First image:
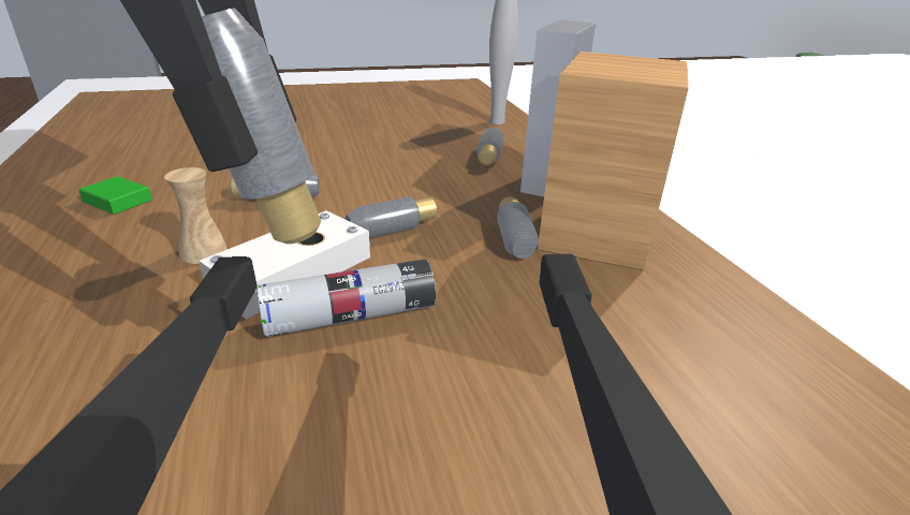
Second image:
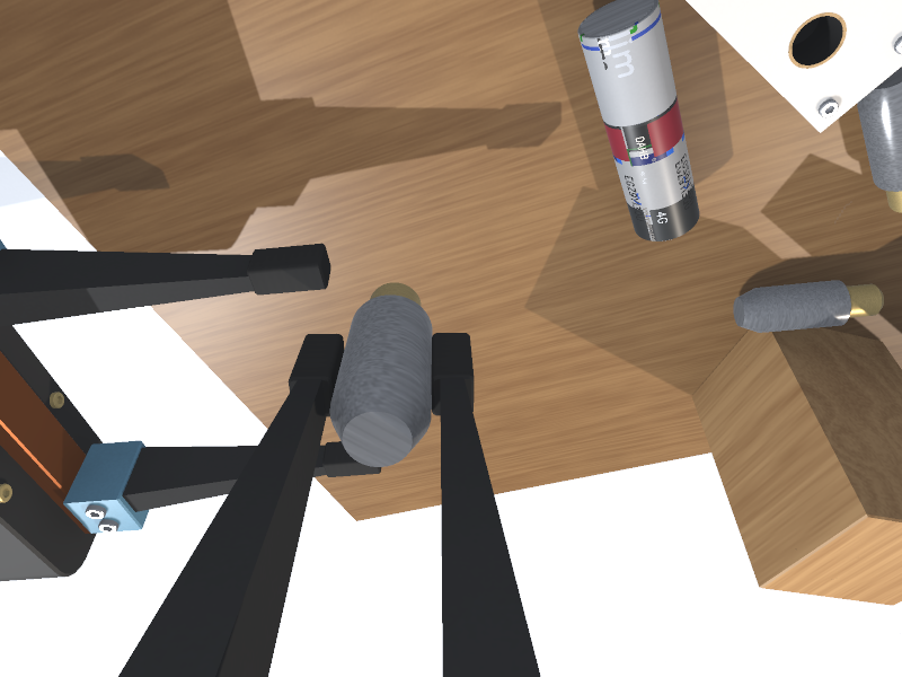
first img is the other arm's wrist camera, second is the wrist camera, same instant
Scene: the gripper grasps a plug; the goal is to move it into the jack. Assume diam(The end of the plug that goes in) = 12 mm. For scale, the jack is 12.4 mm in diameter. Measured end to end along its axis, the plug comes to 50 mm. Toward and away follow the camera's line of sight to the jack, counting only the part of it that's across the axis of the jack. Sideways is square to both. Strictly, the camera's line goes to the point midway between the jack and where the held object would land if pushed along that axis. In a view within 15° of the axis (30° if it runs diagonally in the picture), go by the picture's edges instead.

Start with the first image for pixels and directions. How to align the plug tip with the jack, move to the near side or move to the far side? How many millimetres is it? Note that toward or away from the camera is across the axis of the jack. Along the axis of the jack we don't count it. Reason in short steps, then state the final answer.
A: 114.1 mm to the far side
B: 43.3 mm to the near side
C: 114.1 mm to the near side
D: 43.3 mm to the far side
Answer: The first image: tip at [299, 235], jack at [310, 238]
The second image: tip at [395, 303], jack at [817, 41]
Let g be the gap along the axis, d the offset away from the first image's camera, and s the offset to the right in the first image
s ≈ -3.1 mm
In the first image it looks 1.0 mm out along the axis: 0.88 g + 0.47 d = 1.0
In the second image it looks 88.2 mm across the axis (down is positive): -0.79 d + 0.62 s = 88.2
Solving: g = 62.1 mm, d = -114.1 mm
=> A

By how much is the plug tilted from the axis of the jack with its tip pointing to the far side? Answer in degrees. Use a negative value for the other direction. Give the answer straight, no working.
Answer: -7
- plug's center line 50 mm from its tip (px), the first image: [208, 18]
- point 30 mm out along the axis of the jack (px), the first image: [303, 179]
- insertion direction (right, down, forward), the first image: [-0.03, 0.86, 0.51]
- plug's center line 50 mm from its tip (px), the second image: [377, 438]
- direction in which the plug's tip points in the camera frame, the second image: [-0.02, -0.49, 0.87]
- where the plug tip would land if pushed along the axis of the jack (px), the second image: [409, 166]
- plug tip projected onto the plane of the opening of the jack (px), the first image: [322, 417]

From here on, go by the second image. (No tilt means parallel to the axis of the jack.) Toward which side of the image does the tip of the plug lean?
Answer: Left

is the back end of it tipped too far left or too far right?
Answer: right
